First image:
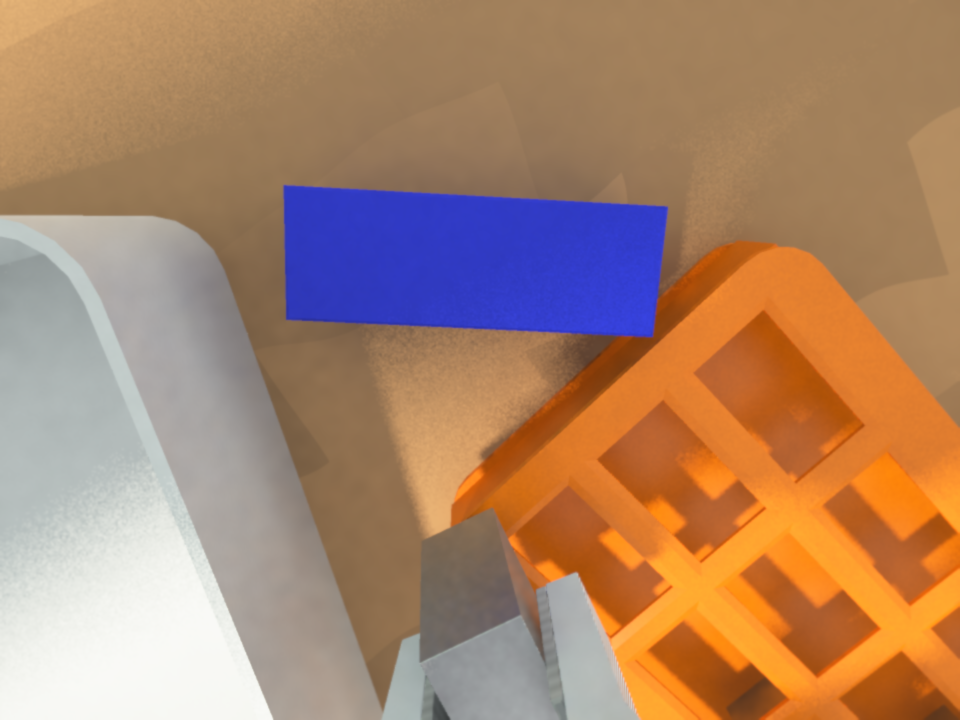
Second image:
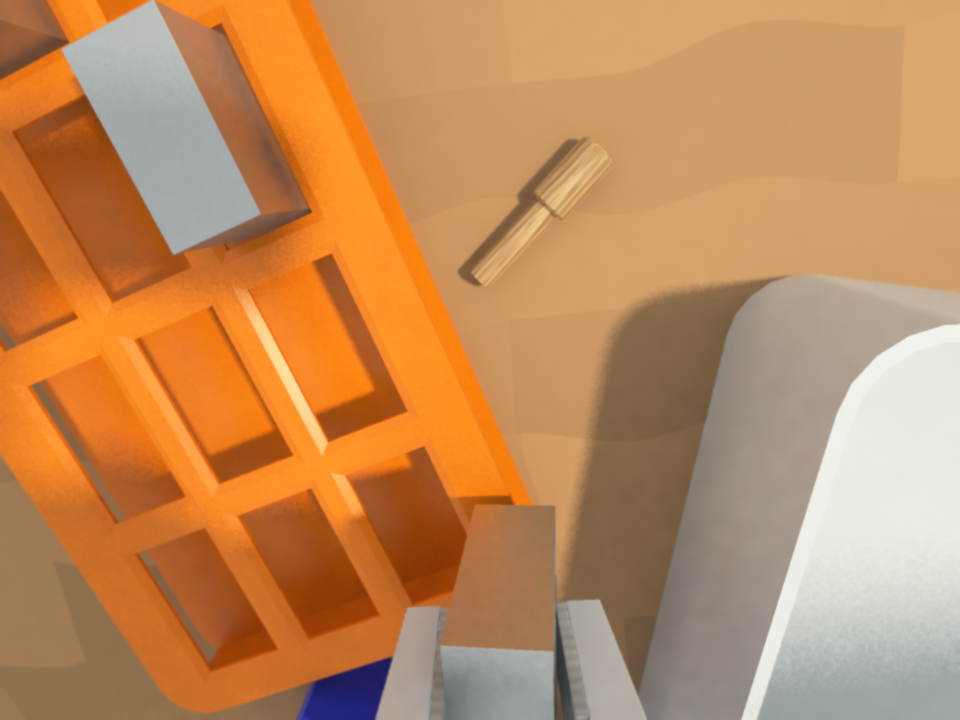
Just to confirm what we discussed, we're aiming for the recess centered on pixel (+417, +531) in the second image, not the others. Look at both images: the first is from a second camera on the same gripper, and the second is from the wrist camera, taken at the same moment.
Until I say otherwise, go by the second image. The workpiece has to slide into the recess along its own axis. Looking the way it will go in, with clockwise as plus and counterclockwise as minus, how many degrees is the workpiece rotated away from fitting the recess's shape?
+20°

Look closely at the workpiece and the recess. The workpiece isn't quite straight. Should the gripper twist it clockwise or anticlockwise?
anticlockwise

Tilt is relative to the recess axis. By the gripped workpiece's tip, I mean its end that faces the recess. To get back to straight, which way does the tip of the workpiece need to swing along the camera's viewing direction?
Away from the camera

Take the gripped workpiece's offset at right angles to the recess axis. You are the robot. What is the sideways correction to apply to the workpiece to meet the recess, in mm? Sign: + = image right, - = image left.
-21.9 mm

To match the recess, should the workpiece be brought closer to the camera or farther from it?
Closer

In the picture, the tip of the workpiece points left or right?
right

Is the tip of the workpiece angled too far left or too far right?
Too far right
